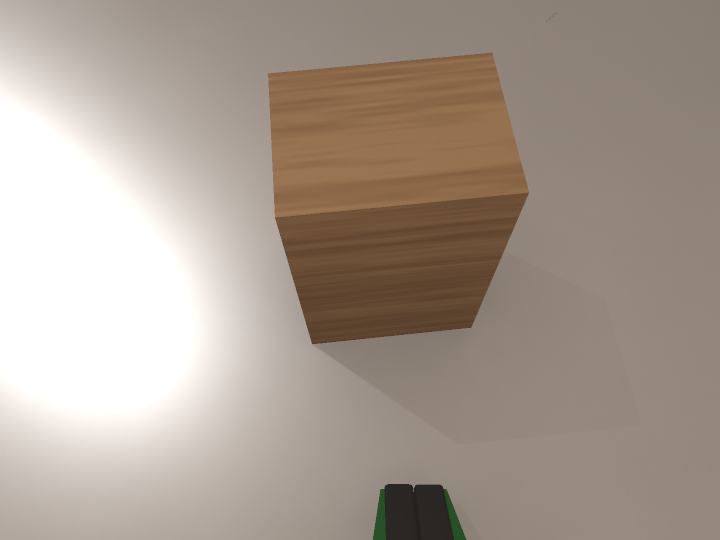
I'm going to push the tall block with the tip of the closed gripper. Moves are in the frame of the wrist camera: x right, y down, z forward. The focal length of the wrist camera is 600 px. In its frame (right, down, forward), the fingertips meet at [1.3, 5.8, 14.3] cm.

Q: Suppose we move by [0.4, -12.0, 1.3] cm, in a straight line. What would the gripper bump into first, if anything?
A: The tall block
